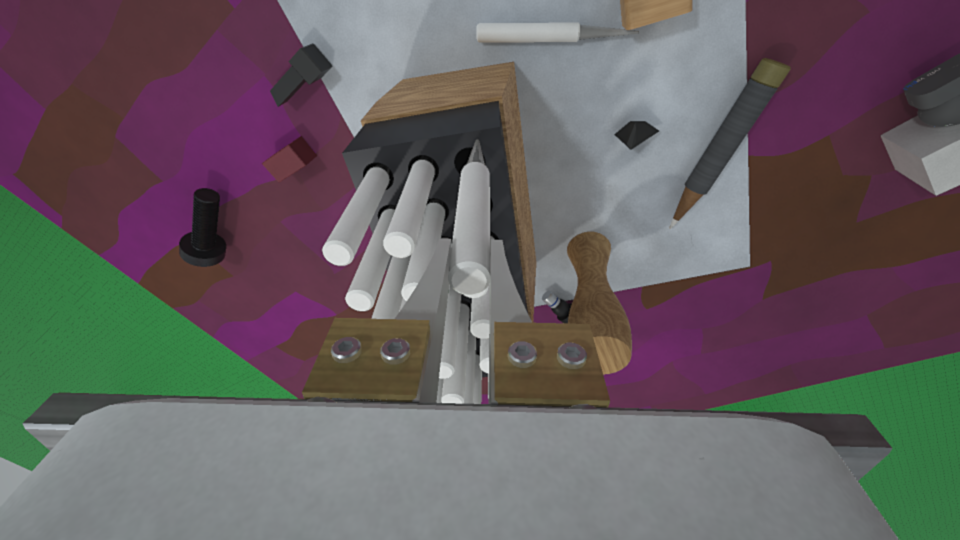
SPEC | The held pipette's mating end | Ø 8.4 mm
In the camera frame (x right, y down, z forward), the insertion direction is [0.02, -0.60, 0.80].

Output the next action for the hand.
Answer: Move the held pipette 2.5 mm to the left and 10.3 mm further from the camera. Then slide it straight in.
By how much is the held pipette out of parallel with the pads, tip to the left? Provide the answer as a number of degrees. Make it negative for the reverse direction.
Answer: 0
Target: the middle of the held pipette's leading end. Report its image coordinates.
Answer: [477, 141]
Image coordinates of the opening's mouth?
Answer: [469, 162]
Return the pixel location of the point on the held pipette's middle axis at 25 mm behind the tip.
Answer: [476, 163]
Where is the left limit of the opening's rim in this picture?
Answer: [454, 161]
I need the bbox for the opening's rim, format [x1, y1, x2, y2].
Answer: [454, 147, 485, 177]
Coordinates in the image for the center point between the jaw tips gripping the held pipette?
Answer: [470, 250]
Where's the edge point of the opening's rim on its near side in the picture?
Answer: [471, 147]
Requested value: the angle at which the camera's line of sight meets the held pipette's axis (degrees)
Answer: 19
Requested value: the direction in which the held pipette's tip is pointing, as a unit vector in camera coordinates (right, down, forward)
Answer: [0.02, -0.60, 0.80]
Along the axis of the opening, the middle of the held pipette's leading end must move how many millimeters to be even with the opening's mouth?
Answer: 0.2 mm
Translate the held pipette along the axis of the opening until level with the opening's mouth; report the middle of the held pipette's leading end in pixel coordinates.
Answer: [477, 141]
